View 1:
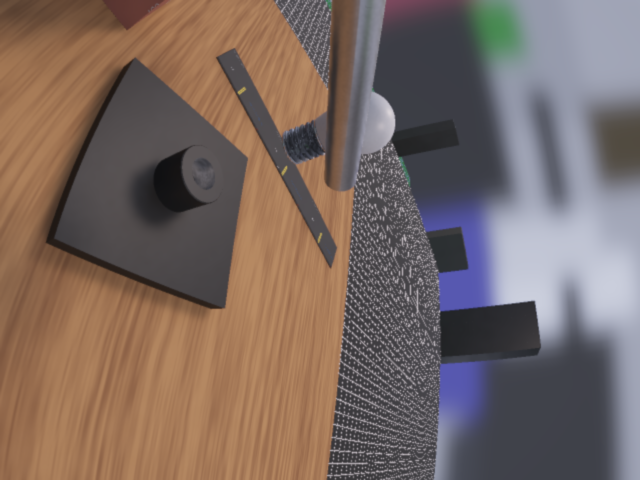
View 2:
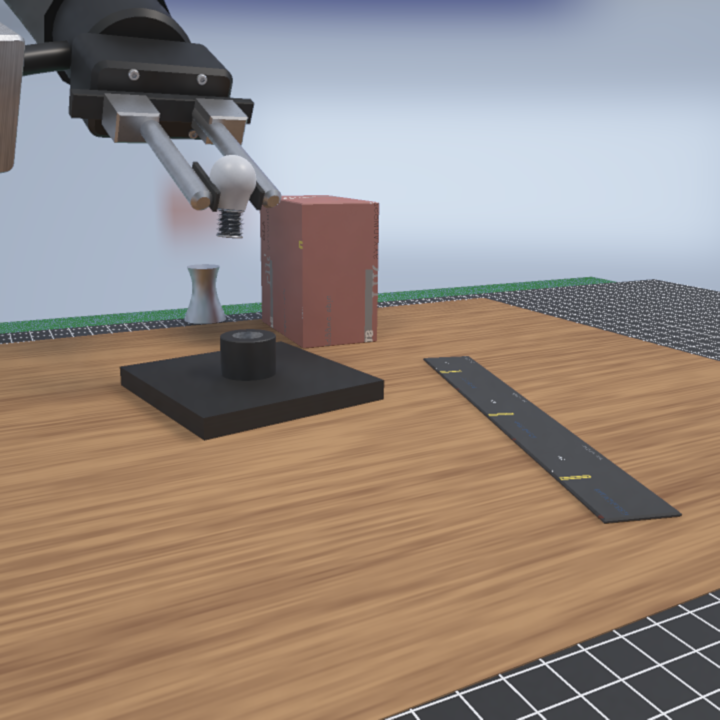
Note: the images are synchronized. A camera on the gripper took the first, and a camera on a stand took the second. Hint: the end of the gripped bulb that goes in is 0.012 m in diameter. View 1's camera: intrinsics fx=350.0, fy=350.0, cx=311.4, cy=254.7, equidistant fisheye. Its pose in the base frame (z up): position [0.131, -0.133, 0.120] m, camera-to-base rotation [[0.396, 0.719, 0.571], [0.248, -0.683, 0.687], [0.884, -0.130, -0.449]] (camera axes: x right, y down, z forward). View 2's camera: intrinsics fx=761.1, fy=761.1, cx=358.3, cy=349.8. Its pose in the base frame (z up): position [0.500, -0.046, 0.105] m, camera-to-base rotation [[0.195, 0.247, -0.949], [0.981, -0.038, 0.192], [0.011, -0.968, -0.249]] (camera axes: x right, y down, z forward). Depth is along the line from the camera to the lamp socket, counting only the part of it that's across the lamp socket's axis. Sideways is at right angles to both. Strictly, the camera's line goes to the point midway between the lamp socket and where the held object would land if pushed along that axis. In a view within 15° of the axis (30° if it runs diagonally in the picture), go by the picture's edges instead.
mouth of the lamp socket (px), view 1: (203, 173)
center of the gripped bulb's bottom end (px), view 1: (290, 148)
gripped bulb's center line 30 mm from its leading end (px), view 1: (378, 116)
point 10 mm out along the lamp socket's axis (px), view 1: (222, 166)
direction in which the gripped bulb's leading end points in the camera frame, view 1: [-0.89, 0.22, 0.41]
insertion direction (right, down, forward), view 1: [-0.88, 0.13, 0.45]
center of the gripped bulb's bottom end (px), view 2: (229, 237)
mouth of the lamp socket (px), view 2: (247, 335)
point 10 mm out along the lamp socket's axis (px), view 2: (247, 313)
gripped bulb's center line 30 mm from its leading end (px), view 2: (233, 165)
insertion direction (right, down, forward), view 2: [-0.01, 0.97, 0.25]
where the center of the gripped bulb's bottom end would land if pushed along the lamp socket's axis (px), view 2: (232, 335)
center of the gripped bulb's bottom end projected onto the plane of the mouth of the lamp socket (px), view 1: (194, 180)
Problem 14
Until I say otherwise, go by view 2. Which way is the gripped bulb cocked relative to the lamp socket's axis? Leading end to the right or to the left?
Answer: left
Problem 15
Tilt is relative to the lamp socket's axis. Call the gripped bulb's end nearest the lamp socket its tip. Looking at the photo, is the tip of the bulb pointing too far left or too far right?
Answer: It's pointing too far left.
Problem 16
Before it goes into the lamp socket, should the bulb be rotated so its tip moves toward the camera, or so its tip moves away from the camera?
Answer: It should be rotated so its tip moves away from the camera.
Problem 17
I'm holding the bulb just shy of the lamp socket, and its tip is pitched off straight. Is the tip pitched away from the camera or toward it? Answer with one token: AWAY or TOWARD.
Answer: TOWARD
